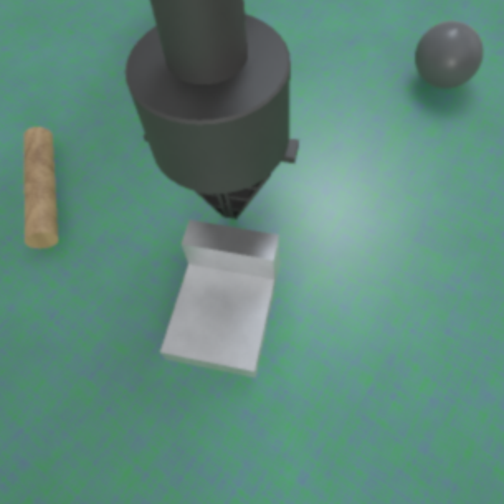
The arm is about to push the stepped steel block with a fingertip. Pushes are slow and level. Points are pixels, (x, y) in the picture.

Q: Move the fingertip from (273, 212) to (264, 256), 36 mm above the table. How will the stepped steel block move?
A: It slides, and turns clockwise by about 15° (seen from above).
